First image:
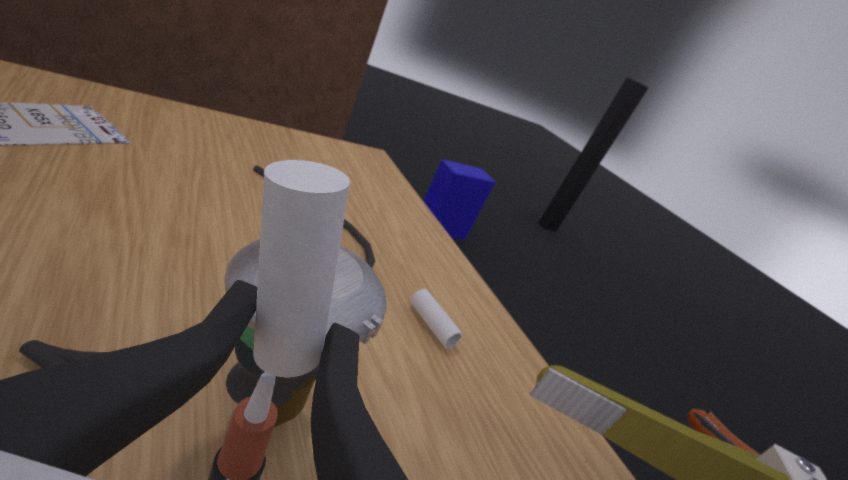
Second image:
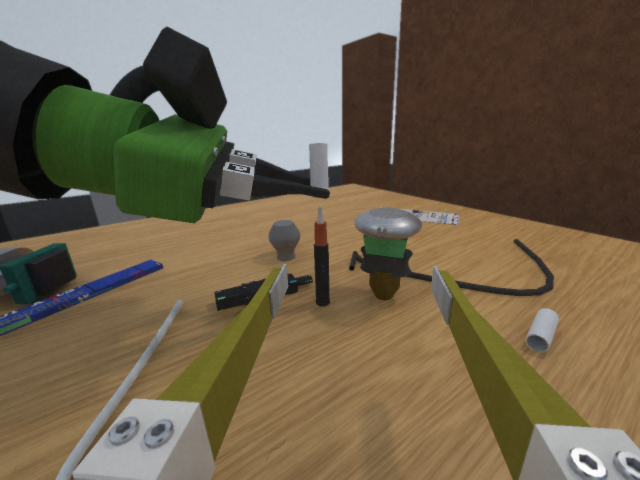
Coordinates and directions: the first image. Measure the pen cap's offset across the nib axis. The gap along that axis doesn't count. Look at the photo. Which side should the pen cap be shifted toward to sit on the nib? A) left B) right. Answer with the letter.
A
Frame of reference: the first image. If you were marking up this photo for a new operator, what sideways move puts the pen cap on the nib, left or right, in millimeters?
Left, 2.1 mm
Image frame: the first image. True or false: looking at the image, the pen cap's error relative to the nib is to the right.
True
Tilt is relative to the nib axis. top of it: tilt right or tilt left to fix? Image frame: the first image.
right
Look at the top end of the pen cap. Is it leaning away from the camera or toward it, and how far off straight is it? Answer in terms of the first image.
Away from the camera, 2 degrees
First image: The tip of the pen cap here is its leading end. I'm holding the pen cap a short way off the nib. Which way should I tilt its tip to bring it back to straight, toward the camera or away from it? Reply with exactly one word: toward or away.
away
